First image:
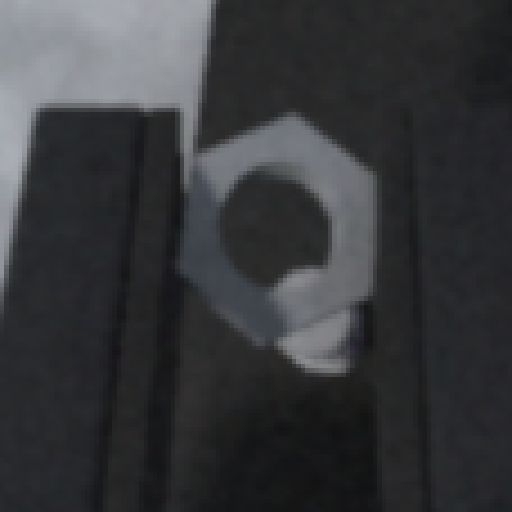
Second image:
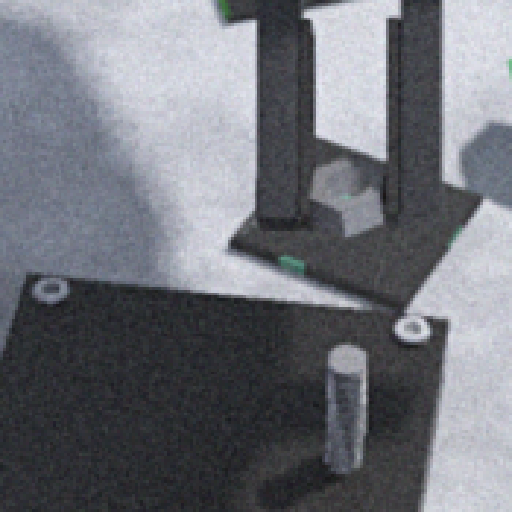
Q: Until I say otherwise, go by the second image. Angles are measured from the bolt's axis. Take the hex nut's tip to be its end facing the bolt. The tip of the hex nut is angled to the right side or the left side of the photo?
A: It is angled to the right side.
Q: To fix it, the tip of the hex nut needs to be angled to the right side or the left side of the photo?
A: It needs to be angled to the left side.
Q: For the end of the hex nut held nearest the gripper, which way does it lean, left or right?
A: left
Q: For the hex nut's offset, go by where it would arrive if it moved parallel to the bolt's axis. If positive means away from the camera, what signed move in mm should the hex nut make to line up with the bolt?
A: +1.4 mm
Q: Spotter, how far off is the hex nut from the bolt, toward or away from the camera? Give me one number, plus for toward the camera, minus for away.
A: +1.4 mm
